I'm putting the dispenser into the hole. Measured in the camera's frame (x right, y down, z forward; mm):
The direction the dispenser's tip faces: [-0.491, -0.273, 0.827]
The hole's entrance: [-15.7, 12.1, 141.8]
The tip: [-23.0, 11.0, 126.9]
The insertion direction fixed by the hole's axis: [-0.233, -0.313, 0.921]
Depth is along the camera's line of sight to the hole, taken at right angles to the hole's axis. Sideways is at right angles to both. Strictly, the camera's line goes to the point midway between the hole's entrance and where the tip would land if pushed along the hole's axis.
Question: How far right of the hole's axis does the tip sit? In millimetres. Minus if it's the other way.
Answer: -9.1
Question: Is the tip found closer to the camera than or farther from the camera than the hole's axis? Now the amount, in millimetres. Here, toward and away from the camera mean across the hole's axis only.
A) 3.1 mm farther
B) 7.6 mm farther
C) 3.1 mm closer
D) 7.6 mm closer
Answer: D
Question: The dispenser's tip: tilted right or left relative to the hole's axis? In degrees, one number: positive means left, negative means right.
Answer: +16
